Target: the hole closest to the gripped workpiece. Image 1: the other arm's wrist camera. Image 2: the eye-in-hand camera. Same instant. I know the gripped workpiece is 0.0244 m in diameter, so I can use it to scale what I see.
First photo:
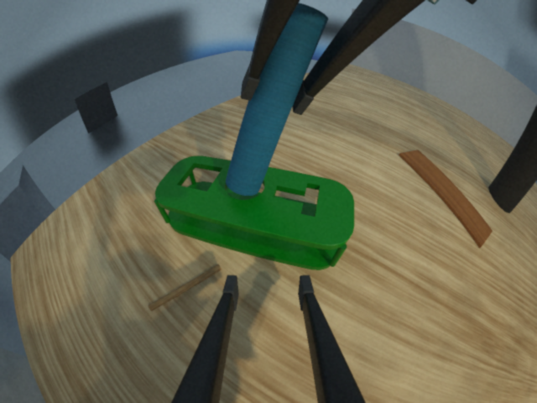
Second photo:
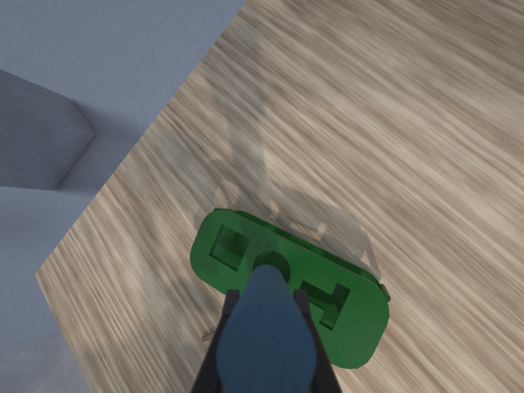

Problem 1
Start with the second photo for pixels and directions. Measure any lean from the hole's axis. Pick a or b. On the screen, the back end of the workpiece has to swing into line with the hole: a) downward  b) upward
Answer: a
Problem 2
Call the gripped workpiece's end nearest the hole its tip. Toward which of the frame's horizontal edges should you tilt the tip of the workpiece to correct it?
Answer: Toward the top edge
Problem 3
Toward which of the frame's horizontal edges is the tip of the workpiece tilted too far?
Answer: Toward the bottom edge
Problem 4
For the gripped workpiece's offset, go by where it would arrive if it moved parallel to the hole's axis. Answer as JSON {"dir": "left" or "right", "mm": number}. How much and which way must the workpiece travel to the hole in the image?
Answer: {"dir": "right", "mm": 1.3}
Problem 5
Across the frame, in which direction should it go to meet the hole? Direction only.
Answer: right
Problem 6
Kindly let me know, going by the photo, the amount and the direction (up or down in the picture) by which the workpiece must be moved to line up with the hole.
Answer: Up, 6.4 mm
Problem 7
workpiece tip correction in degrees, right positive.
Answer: 19
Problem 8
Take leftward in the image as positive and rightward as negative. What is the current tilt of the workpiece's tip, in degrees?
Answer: 19°
